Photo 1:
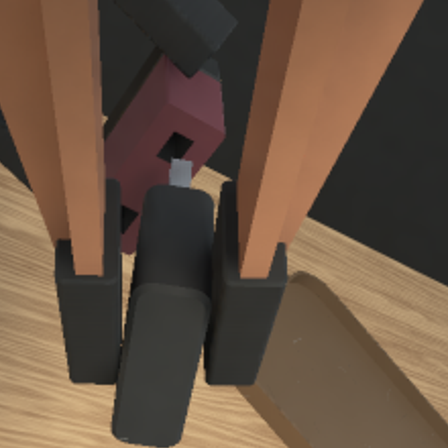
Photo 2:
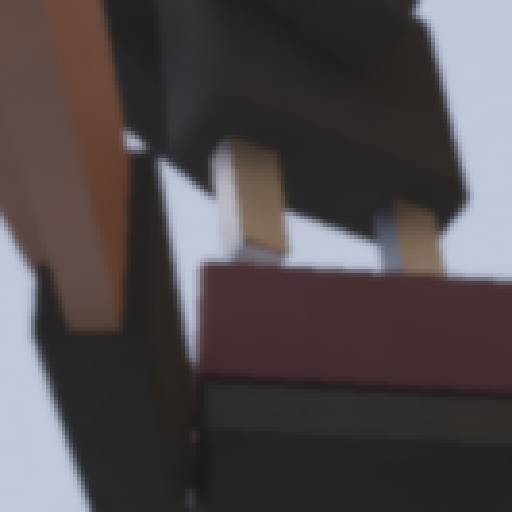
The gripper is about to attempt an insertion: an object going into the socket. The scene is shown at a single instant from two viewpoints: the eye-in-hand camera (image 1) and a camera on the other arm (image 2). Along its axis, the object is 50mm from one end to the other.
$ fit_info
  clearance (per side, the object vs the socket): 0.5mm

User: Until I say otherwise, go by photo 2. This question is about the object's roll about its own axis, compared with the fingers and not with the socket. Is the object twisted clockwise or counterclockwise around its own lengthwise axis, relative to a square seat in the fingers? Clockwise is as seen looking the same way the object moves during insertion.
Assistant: clockwise
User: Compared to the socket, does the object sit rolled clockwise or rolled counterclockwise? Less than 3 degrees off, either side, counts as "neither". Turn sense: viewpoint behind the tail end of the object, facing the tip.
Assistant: counterclockwise
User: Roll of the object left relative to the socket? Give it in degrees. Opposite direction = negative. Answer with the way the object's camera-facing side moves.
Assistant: -24
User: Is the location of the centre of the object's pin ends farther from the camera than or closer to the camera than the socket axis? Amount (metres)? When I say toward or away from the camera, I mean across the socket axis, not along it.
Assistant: farther, 0.003 m
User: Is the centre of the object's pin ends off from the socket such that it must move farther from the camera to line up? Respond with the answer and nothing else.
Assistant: no
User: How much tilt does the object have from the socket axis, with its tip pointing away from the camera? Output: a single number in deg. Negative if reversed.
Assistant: 9
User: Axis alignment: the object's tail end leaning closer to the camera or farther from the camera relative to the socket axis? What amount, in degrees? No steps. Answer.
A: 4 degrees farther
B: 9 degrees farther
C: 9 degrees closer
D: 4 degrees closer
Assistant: C
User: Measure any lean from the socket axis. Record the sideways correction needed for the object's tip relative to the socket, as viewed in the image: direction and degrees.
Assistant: Left, 4°
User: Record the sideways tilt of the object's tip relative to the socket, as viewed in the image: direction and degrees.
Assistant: Right, 4°
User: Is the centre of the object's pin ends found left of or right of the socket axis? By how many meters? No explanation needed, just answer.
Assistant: left, 0.004 m
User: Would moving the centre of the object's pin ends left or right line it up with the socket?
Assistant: right
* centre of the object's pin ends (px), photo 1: (171, 220)
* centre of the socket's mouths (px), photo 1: (147, 185)
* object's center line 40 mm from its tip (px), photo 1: (160, 340)
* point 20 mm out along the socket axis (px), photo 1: (147, 248)
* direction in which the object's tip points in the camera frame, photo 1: [0.06, -0.71, 0.70]
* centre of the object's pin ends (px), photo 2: (342, 288)
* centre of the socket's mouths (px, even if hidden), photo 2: (379, 327)
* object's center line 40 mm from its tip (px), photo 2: (304, 58)
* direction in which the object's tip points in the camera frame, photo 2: [0.12, 0.83, -0.54]
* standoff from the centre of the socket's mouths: 0.012 m
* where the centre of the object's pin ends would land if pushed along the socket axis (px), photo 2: (347, 355)
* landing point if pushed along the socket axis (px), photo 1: (170, 183)
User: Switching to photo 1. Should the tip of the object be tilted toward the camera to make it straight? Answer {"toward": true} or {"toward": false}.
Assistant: {"toward": true}
